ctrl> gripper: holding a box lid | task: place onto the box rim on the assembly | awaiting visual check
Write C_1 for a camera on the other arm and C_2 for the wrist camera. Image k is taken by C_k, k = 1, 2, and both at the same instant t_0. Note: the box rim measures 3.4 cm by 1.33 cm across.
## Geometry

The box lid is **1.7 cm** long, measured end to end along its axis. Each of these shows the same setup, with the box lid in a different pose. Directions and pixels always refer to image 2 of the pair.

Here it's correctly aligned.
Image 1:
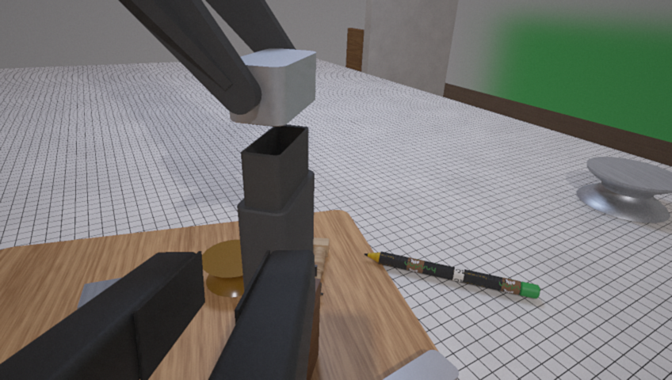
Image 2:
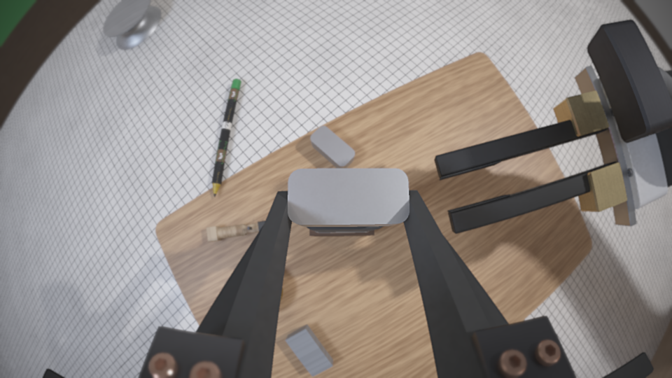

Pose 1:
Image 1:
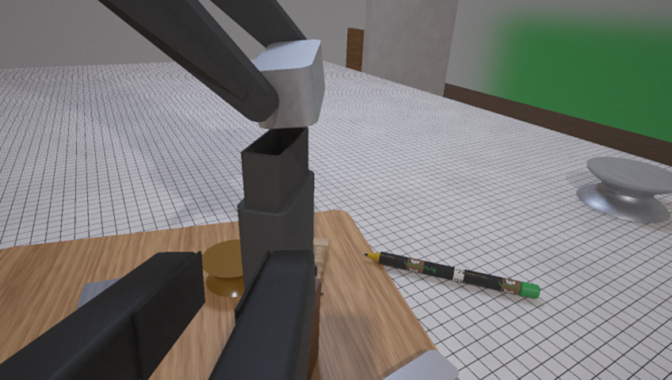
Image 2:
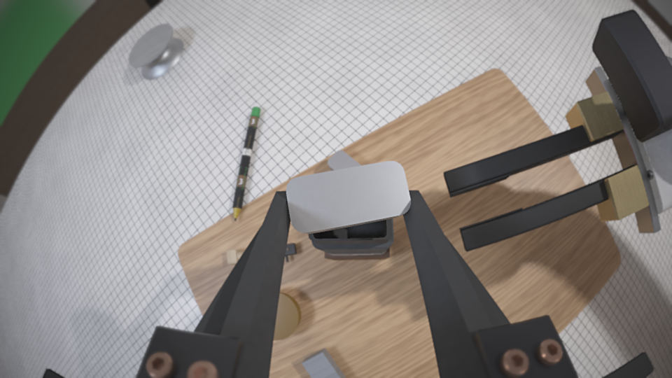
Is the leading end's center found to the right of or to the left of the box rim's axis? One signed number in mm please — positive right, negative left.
0
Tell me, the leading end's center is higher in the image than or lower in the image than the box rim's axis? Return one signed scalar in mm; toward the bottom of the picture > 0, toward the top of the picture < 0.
-6
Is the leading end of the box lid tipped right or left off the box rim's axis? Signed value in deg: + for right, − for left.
-6
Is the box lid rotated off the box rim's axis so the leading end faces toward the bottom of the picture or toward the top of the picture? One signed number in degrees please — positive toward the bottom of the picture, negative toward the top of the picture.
-6
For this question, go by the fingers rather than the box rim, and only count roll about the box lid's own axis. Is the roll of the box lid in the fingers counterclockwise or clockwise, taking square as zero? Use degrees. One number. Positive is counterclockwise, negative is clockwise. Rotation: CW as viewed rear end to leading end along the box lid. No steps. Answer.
+10
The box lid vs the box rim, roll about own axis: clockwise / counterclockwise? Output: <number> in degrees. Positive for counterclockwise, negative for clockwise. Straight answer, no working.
+10

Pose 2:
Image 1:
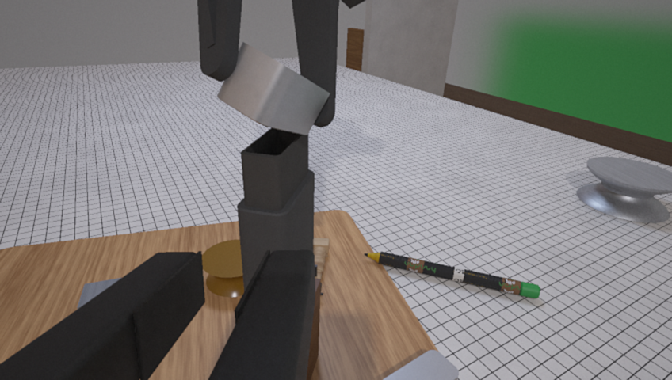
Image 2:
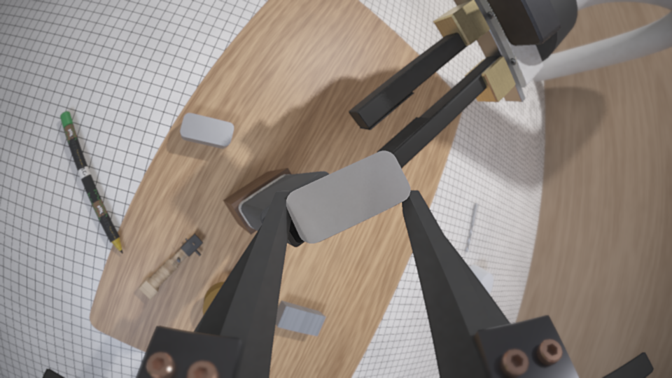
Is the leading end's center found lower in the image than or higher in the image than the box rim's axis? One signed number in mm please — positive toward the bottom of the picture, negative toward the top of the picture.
-4
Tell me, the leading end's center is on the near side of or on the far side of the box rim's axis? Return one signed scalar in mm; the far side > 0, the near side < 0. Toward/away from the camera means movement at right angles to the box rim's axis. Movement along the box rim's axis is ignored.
+6
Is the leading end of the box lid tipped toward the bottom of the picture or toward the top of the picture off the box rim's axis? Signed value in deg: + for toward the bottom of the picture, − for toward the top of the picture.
+6
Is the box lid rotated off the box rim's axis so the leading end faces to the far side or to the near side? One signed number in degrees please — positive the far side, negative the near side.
+29
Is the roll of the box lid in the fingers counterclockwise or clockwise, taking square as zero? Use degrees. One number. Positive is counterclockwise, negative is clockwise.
+25
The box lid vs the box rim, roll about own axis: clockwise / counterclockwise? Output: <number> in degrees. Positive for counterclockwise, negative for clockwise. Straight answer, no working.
-9
